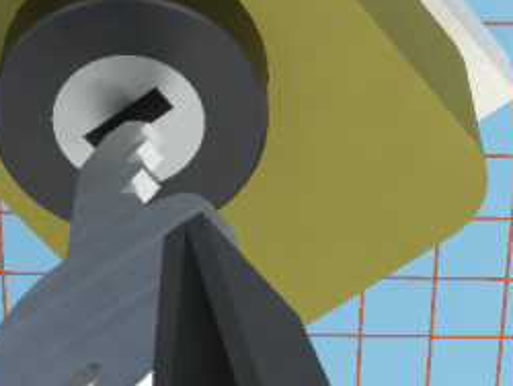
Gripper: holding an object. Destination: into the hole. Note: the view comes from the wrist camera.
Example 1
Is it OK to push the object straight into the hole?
Yes. It's lined up and straight, so guide it straight in.

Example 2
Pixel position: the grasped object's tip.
[125, 136]

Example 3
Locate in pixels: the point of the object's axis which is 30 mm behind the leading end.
[103, 329]

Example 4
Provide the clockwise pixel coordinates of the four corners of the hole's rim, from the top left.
[83, 136], [155, 86], [174, 107], [102, 156]

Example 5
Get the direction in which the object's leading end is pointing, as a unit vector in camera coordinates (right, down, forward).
[-0.01, -0.45, 0.89]

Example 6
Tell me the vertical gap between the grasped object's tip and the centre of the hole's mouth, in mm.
2.8 mm

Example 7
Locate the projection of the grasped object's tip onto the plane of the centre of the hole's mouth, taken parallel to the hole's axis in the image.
[127, 121]
